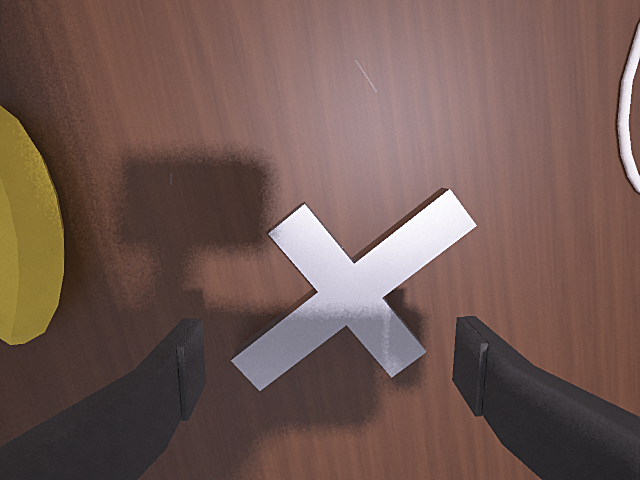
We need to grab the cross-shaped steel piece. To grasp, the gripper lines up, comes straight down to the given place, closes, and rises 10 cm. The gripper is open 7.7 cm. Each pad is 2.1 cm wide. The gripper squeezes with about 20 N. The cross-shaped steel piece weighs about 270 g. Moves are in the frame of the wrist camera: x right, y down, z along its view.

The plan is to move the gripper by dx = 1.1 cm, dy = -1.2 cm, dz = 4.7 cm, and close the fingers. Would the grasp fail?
No.

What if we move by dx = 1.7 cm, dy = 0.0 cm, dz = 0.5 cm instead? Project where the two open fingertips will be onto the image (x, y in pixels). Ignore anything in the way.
(262, 347) and (501, 344)
